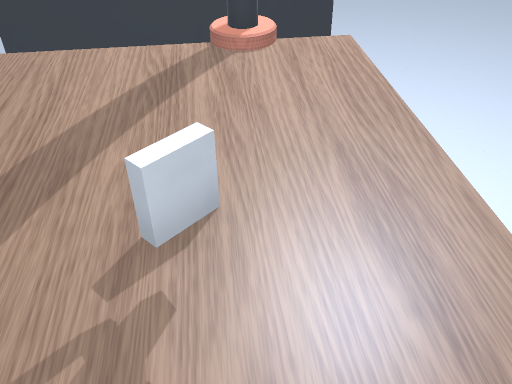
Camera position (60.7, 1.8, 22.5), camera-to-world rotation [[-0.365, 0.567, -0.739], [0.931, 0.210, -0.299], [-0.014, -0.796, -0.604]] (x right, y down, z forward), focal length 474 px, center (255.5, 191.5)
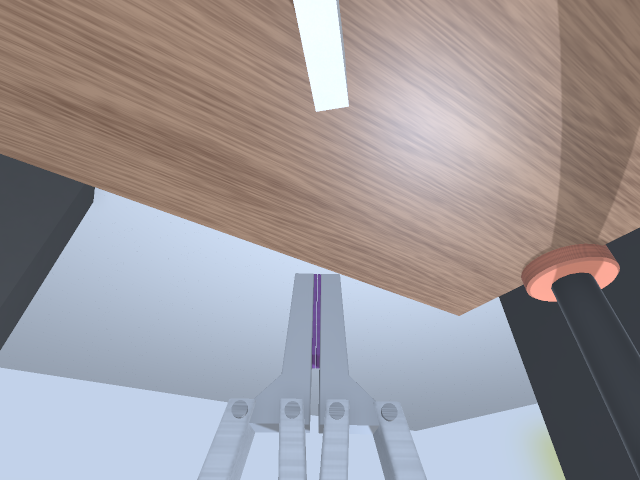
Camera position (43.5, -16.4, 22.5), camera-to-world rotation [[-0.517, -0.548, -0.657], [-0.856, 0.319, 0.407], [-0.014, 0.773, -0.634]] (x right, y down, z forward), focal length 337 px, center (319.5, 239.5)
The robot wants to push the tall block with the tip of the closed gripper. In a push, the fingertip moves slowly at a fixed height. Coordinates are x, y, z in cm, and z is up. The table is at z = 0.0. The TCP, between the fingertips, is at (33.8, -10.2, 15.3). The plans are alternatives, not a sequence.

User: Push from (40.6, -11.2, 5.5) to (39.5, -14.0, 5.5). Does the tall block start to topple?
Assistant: Yes

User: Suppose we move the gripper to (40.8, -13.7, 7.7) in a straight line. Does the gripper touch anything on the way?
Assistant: No.

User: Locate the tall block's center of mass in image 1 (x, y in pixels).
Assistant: (176, 184)

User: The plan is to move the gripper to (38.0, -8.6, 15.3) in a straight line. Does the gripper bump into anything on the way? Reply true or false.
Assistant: false

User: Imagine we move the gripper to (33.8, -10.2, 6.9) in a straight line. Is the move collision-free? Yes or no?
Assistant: Yes

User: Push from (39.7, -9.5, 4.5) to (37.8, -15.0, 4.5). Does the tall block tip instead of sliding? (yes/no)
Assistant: yes

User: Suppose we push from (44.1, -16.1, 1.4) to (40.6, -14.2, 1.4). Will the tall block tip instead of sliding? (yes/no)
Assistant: no

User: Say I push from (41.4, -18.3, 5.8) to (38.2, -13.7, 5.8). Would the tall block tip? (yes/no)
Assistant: yes
